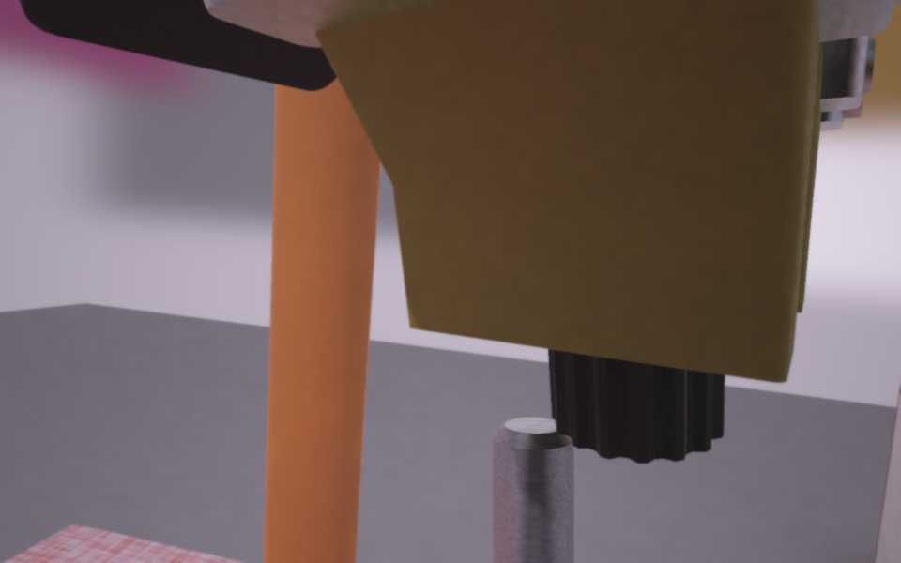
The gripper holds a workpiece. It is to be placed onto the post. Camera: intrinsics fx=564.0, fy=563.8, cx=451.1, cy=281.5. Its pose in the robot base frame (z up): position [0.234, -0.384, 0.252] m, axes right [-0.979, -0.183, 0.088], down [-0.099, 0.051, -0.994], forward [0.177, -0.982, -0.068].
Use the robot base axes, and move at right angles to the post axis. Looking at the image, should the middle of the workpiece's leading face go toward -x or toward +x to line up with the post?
+x
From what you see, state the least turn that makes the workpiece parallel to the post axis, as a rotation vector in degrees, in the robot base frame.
[13, -3, -1]
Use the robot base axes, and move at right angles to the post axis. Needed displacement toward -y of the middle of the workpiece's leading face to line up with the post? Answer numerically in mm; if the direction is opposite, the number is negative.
2.8
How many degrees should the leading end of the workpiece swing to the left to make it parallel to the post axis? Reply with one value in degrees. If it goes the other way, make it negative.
2
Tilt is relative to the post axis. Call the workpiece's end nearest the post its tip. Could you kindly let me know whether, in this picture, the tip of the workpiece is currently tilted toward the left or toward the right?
The tip is tilted toward the right.
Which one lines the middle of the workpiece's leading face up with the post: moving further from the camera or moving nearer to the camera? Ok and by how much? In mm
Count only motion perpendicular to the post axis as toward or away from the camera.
further, 2.4 mm
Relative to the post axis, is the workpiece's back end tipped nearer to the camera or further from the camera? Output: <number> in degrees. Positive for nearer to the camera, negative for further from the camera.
14
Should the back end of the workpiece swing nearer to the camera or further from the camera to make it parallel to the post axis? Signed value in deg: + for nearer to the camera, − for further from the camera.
-14
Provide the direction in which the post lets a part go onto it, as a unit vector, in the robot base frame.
[-0.10, 0.02, -0.99]
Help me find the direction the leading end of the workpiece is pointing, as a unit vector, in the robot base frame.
[-0.15, -0.21, -0.97]
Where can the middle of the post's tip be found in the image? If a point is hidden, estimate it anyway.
(532, 425)
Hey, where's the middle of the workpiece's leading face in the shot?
(634, 417)
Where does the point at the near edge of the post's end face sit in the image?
(530, 433)
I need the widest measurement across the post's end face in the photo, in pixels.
57 px
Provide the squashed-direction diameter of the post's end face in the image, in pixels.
16 px
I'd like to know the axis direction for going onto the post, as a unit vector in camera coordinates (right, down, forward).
[0.00, 1.00, 0.03]
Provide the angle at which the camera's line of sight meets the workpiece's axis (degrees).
62°
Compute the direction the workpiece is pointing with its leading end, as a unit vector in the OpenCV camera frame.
[0.10, 0.96, 0.24]
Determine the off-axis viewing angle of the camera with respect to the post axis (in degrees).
74°
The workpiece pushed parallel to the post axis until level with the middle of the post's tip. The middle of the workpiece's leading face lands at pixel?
(634, 437)
